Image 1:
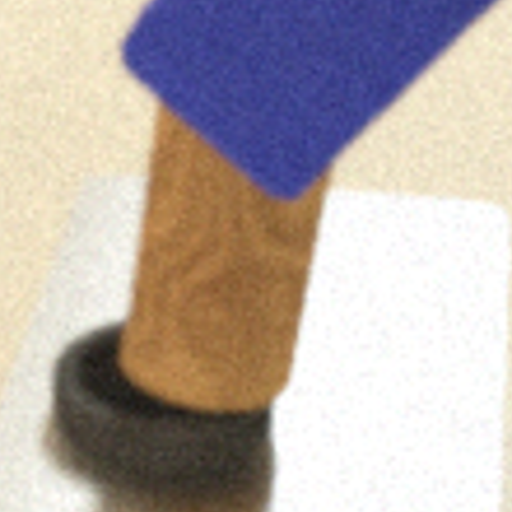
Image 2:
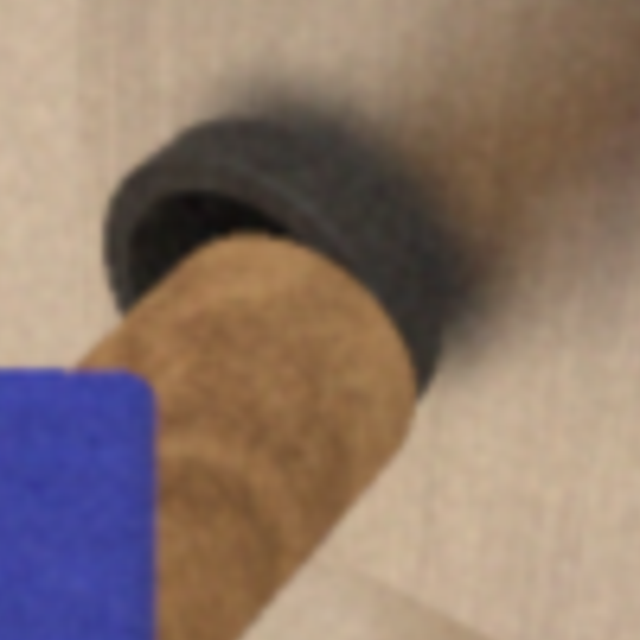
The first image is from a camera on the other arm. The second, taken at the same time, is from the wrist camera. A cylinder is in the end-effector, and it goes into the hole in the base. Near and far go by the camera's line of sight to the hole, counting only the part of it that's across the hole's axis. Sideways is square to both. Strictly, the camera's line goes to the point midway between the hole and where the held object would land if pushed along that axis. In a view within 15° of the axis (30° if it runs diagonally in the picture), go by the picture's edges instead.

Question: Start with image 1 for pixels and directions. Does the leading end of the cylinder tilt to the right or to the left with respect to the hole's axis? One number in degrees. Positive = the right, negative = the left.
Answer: -6
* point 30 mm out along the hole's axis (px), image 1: (173, 111)
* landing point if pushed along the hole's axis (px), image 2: (299, 351)
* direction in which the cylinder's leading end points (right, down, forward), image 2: [0.48, -0.43, 0.77]
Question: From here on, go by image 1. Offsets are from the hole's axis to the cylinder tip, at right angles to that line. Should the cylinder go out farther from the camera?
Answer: Yes
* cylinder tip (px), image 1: (207, 367)
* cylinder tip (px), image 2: (287, 362)
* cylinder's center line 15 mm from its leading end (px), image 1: (228, 237)
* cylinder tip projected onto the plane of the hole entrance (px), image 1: (206, 378)
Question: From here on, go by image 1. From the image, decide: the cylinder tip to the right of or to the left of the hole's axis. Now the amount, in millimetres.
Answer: 4 mm right
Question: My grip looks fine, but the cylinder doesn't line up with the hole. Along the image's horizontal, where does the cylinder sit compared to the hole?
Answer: To the right of it.
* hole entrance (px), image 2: (243, 316)
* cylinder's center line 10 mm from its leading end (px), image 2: (207, 445)
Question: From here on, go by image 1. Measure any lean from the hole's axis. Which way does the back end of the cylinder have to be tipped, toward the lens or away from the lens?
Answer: Toward the lens
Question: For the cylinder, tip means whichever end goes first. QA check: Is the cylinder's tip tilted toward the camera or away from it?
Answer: The tip is tilted 4° toward the camera.
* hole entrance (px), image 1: (165, 370)
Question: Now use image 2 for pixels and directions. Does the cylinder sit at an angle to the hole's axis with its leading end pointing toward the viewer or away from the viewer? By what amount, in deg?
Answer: 7 deg away
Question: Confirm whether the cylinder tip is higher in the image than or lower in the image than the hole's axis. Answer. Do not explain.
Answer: lower
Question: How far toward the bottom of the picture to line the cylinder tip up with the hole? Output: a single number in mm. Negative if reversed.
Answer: -4
